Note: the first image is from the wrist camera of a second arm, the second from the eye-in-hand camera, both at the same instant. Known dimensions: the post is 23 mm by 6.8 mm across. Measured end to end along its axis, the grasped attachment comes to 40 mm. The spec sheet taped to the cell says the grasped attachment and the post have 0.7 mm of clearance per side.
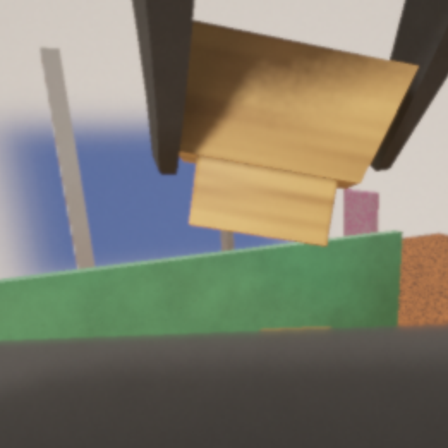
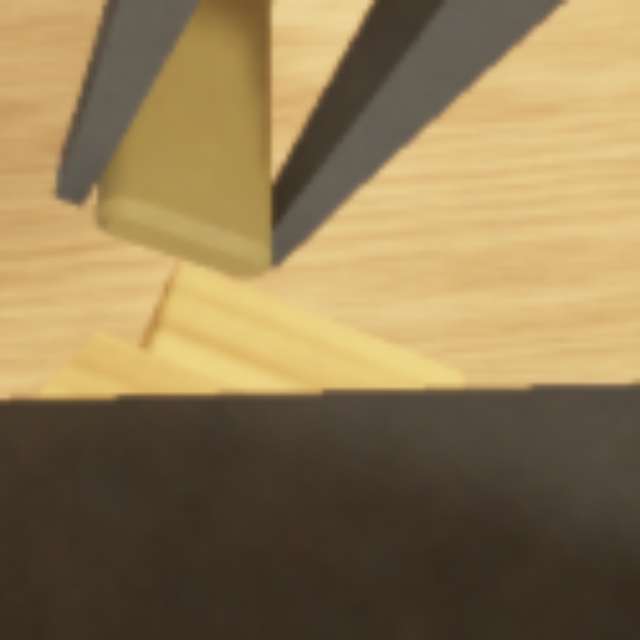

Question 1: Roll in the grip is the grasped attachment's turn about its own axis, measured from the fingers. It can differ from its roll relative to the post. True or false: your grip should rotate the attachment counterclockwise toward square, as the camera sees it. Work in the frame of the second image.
True
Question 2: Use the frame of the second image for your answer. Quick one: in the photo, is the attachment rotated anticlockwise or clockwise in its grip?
It's rotated clockwise in its grip.
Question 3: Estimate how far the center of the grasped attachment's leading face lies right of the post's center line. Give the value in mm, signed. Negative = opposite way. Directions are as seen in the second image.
13
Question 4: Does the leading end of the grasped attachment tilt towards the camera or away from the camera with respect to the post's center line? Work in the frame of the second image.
Away
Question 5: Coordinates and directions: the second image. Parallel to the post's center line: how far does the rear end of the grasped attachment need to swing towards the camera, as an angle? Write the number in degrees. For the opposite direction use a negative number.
-5
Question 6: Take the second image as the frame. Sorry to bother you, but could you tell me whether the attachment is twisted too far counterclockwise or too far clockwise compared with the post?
Counterclockwise
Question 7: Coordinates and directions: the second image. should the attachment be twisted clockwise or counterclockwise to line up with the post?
clockwise
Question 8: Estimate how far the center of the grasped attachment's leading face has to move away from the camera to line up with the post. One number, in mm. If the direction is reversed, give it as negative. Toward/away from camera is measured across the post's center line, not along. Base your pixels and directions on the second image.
8
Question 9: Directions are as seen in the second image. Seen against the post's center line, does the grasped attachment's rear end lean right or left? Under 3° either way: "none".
Left
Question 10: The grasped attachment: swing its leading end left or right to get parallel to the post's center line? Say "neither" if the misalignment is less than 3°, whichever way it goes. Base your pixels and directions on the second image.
Left
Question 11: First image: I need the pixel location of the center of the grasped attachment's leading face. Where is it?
[258, 235]
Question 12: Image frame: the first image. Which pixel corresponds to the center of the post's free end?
[295, 328]
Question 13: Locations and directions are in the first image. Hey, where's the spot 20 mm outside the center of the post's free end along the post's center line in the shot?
[293, 255]
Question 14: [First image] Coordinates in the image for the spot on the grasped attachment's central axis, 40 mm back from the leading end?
[283, 61]
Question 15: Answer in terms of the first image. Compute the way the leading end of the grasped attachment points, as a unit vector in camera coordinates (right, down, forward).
[-0.16, 0.97, 0.17]
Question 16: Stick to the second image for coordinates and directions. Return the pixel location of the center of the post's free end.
[184, 248]
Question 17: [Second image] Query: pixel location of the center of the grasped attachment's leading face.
[295, 365]
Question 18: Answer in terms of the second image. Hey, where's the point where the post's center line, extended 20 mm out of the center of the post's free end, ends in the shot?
[178, 373]
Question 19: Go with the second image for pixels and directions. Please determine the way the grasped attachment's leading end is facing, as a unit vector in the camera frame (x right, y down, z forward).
[0.21, -0.70, 0.69]
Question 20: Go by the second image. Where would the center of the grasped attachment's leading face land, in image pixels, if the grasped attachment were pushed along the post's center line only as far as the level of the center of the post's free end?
[292, 201]
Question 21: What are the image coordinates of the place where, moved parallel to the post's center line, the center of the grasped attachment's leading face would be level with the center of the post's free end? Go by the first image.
[263, 338]
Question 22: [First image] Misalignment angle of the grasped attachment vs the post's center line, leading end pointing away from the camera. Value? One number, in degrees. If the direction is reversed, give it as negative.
1
